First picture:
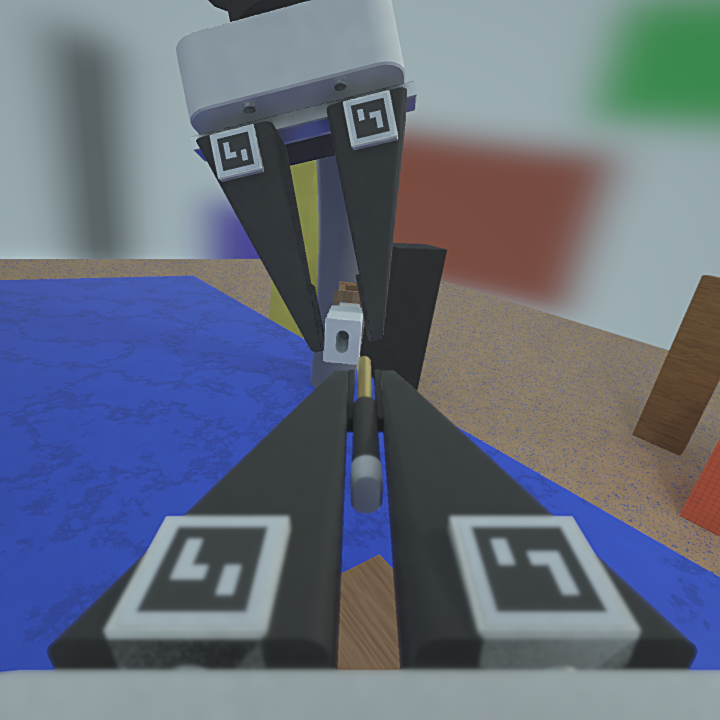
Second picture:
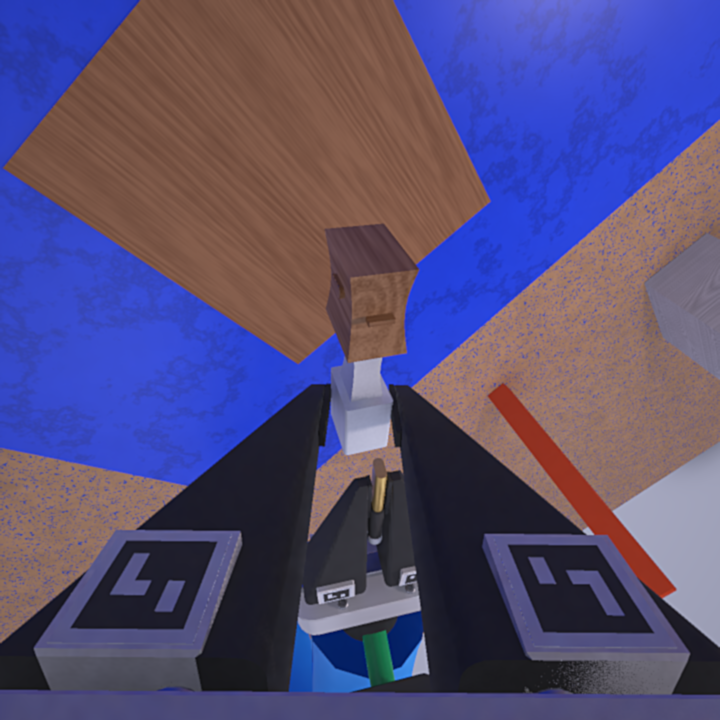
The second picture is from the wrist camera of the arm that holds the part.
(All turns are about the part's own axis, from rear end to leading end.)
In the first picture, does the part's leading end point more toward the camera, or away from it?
toward
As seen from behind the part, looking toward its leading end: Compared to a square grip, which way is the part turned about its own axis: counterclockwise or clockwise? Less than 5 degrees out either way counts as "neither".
counterclockwise
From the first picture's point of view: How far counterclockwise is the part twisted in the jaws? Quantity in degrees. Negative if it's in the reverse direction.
-17
